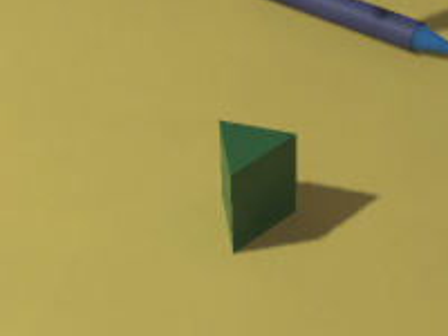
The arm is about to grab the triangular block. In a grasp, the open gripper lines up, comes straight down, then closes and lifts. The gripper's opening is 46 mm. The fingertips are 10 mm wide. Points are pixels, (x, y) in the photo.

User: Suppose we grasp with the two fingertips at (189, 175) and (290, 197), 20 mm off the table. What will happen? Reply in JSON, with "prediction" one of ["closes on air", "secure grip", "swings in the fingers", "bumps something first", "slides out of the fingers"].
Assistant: {"prediction": "secure grip"}
